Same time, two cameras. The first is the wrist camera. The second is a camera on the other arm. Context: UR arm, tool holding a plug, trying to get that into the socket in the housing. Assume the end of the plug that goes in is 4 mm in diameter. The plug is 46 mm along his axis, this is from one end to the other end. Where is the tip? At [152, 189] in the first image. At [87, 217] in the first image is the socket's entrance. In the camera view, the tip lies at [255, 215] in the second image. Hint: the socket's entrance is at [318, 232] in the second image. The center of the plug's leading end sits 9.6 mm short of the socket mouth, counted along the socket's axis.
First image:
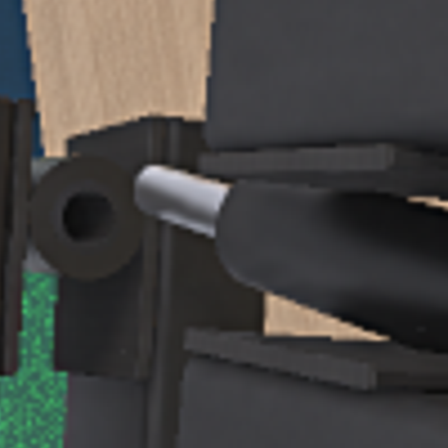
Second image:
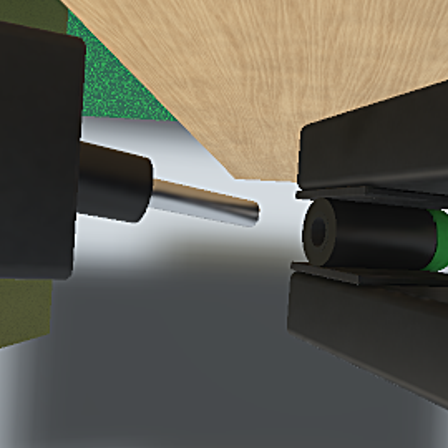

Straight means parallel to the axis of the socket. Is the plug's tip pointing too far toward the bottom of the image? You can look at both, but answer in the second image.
Yes
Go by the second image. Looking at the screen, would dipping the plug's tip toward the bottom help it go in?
No
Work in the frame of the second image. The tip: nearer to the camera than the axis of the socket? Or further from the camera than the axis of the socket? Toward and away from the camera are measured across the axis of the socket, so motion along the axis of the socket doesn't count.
Further
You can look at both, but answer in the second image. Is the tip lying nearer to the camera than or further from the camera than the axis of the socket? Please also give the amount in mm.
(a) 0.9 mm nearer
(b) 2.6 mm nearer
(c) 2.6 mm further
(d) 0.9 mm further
c
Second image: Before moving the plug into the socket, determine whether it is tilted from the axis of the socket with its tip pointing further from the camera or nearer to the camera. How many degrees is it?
8° further
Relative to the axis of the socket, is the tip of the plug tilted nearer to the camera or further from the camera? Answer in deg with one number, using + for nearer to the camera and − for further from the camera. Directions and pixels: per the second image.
-8
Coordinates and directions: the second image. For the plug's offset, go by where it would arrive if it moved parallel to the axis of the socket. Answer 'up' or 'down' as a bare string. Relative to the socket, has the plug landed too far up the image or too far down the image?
up
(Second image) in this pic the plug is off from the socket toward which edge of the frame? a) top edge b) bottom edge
a
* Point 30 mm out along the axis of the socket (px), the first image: [236, 222]
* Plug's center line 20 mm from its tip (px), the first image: [283, 231]
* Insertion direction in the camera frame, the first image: [-0.42, -0.04, 0.91]
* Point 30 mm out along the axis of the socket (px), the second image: [116, 217]
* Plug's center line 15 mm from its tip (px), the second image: [161, 194]
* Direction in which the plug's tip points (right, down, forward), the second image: [0.78, 0.15, 0.60]
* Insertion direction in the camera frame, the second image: [0.87, 0.05, 0.49]
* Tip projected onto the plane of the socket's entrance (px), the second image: [311, 219]
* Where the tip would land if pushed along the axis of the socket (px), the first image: [110, 189]
